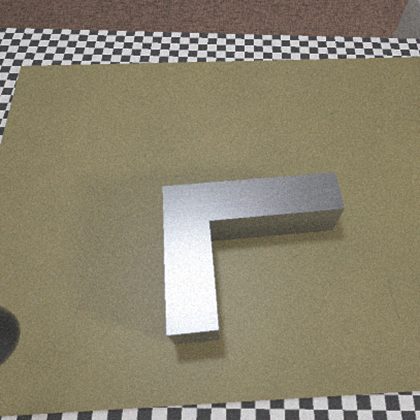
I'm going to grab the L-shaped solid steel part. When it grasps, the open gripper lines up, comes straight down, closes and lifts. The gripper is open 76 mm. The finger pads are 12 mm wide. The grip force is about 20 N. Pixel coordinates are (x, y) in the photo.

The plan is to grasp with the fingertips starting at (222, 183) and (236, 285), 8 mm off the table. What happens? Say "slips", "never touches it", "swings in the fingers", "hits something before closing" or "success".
success
